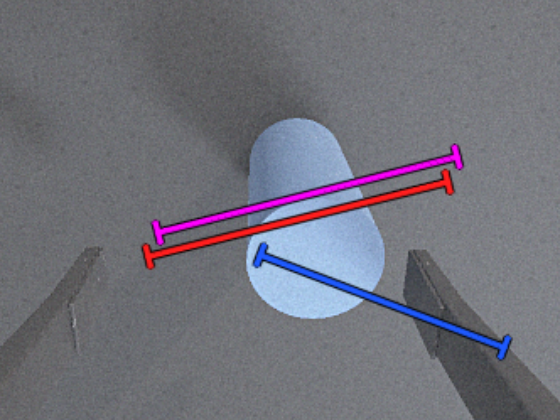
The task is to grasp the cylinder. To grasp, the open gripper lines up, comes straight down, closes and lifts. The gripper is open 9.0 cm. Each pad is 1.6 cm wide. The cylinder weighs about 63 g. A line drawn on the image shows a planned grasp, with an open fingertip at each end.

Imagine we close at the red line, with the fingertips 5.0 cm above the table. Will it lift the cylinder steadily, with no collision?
Yes
